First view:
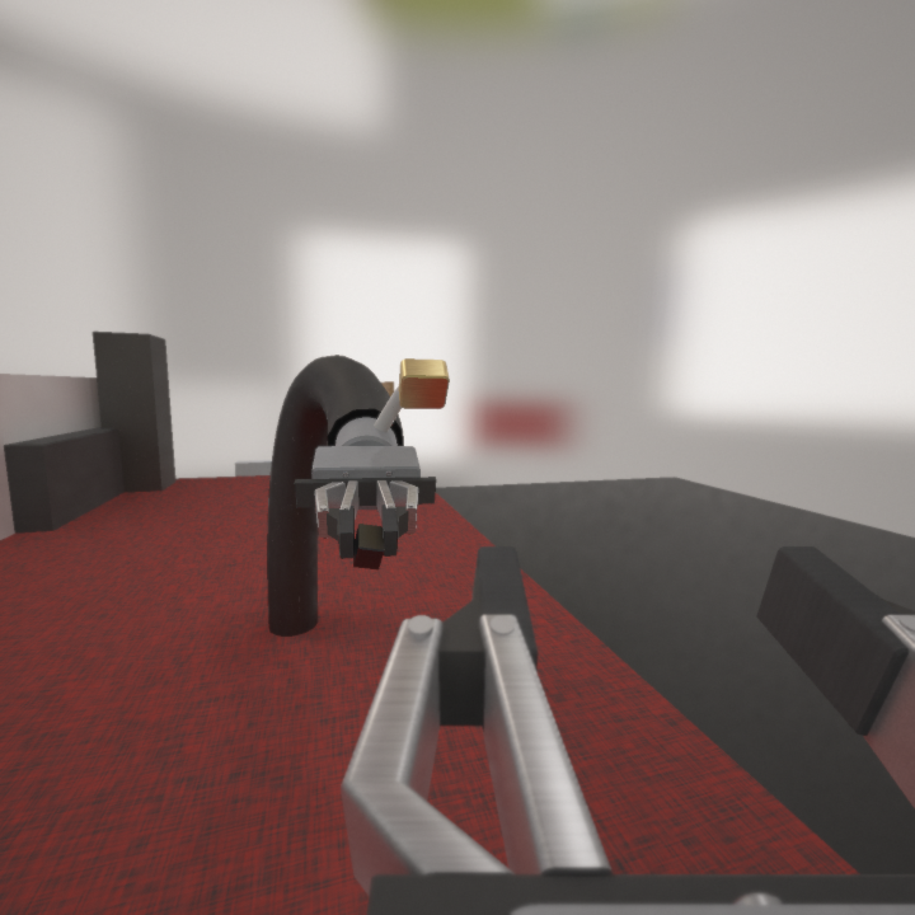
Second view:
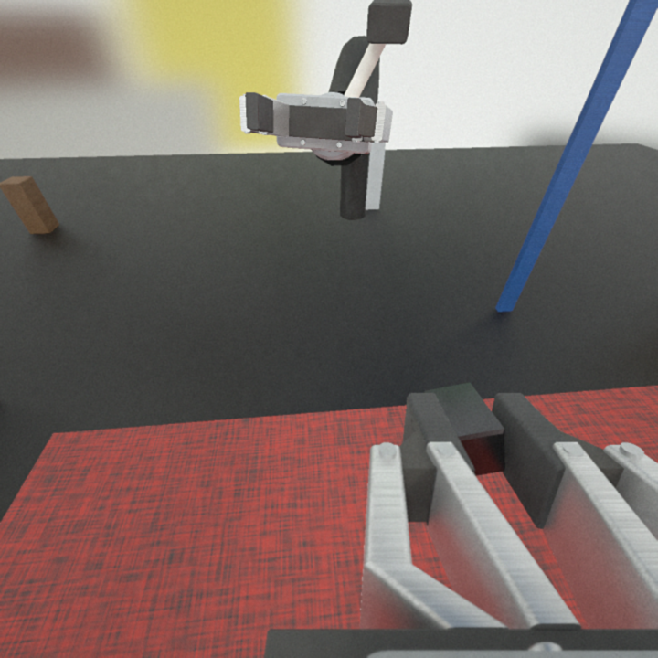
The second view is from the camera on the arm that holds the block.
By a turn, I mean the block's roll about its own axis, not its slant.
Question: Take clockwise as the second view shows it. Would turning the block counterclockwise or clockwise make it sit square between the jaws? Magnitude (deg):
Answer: clockwise, 13°
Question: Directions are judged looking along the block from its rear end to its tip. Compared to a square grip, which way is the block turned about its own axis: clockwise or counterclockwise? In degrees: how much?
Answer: counterclockwise, 13°
